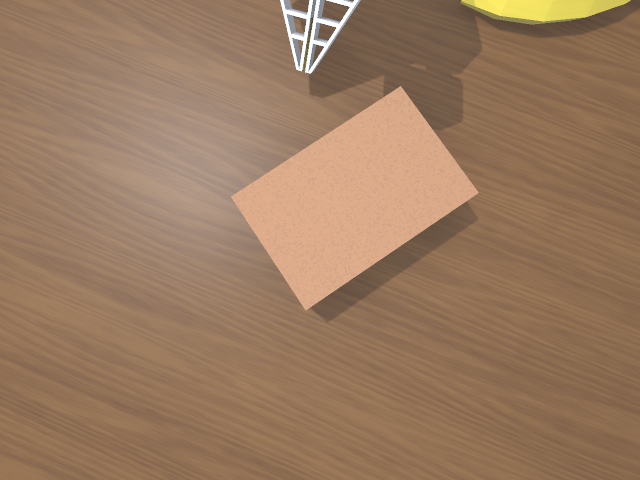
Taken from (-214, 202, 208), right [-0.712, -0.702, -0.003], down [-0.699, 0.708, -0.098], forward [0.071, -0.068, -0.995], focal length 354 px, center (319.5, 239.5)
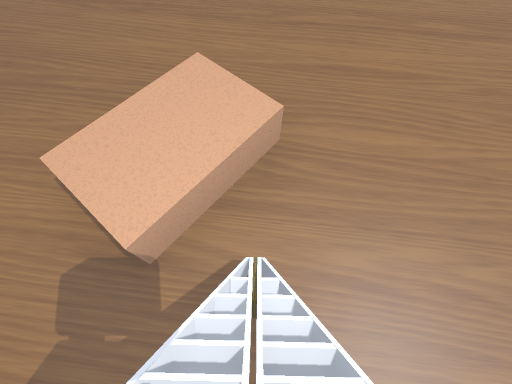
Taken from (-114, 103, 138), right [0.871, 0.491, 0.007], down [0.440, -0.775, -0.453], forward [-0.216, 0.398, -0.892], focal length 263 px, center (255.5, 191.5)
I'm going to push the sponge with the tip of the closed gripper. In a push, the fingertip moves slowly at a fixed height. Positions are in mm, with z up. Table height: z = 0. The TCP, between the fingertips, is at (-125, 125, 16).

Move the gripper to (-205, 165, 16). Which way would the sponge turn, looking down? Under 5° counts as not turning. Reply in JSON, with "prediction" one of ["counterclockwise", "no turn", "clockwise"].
{"prediction": "no turn"}

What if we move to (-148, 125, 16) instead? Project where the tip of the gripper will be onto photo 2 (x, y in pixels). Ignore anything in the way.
(213, 240)

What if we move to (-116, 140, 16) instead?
(286, 247)
